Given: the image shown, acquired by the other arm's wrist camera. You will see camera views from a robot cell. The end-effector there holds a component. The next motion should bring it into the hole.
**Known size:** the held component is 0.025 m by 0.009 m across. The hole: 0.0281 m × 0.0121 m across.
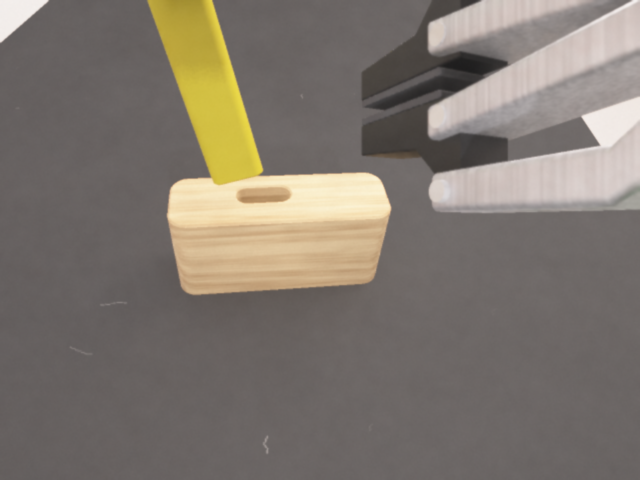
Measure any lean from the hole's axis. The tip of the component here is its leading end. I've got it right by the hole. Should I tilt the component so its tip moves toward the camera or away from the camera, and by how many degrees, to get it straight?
Tip away from the camera, 16.6°
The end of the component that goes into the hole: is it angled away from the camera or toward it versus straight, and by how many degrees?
Toward the camera, 16.6°
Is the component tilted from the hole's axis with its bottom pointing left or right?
Right
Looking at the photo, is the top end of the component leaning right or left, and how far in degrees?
Left, 14.8°
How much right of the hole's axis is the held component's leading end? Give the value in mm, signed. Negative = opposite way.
-12.0
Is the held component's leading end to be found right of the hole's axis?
No
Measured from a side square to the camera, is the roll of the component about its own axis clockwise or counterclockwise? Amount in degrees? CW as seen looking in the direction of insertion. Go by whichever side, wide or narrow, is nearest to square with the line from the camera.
Clockwise, 9.6°
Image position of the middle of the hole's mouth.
(263,193)
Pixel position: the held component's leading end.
(238,178)
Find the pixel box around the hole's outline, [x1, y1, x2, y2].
[235, 185, 290, 202]
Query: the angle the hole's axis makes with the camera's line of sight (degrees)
49.3°
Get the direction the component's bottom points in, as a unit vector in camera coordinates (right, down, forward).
[0.23, 0.84, 0.49]
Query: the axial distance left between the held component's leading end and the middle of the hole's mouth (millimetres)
11.3 mm
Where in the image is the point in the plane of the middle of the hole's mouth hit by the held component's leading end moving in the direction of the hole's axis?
(239,195)
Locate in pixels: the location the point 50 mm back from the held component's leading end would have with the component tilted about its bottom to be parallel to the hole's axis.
(233,83)
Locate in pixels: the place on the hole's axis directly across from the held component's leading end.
(263,176)
